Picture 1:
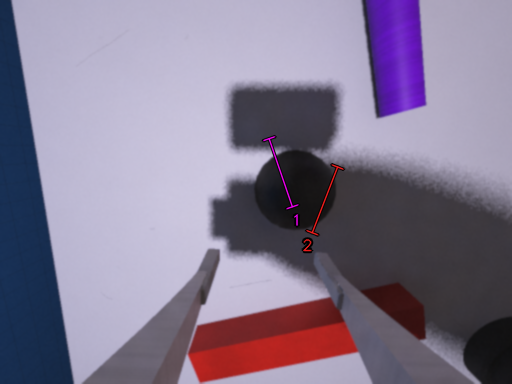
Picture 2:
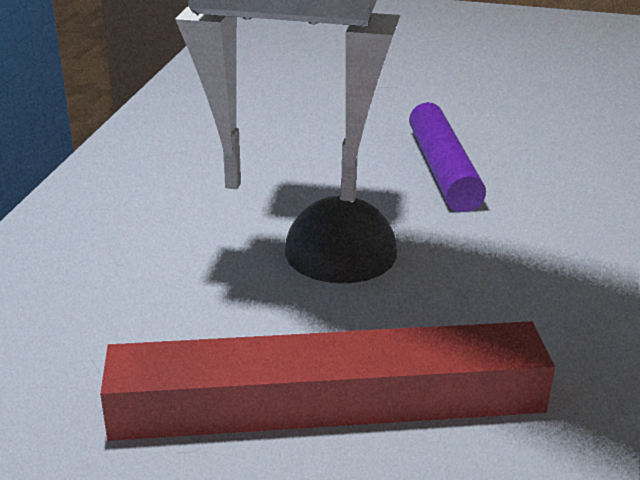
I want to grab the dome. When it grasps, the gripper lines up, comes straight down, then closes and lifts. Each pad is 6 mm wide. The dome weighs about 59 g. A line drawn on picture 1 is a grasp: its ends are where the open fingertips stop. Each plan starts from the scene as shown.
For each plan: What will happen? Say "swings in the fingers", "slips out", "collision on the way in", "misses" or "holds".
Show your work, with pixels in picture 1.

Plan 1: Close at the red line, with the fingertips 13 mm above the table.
Open fingertips: [312, 232] and [337, 167]
Way in: clear.
The fingers overlap it by 15 mm from their tips.
They meet a corner or a slope.
That's too steep for friction to hold.
Answer: slips out

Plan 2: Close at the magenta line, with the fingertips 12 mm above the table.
Open fingertips: [269, 138] and [292, 206]
Way in: a finger hits the dome at [302, 214].
Answer: collision on the way in
